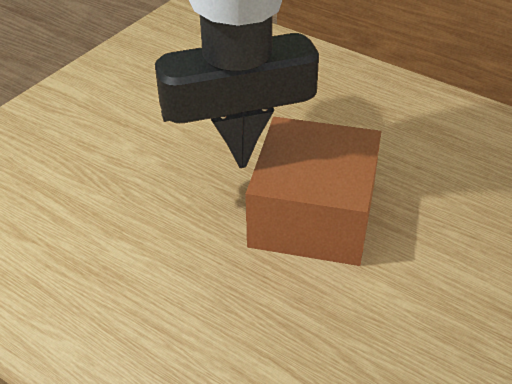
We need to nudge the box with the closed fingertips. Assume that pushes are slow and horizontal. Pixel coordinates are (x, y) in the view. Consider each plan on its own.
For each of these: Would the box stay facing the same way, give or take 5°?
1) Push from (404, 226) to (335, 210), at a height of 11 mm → Yes
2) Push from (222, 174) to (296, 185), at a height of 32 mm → Yes
